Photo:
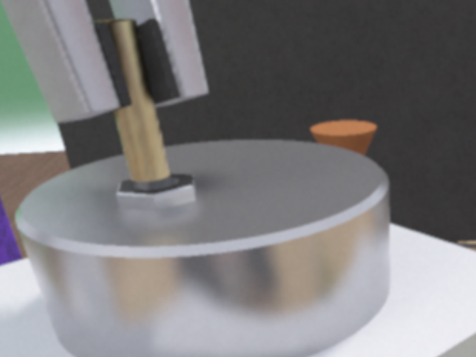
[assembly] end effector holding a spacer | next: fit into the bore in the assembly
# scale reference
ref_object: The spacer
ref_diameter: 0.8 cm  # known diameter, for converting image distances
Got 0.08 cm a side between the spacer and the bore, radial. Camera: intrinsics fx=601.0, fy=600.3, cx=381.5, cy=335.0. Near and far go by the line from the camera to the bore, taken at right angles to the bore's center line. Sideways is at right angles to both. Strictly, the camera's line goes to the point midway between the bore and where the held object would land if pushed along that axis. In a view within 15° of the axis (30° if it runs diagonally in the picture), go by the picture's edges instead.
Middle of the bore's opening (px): (155, 183)
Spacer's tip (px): (150, 176)
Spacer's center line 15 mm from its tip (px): (133, 102)
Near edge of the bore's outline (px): (157, 189)
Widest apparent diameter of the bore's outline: 45 px
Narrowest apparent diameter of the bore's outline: 12 px
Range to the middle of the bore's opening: 14.8 cm
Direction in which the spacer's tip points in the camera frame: [0.04, 0.86, 0.51]
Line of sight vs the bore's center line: 75 deg
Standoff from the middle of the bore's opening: 2.9 mm
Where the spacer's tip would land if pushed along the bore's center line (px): (153, 189)
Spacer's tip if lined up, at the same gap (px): (152, 170)
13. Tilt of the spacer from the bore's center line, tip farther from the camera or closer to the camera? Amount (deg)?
1 deg closer
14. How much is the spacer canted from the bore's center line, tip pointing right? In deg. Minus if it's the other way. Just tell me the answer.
+1
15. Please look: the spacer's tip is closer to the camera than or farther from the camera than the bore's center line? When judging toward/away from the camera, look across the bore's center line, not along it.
Closer
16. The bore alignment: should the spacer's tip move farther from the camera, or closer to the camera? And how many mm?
4.9 mm farther
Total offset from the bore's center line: 5.0 mm
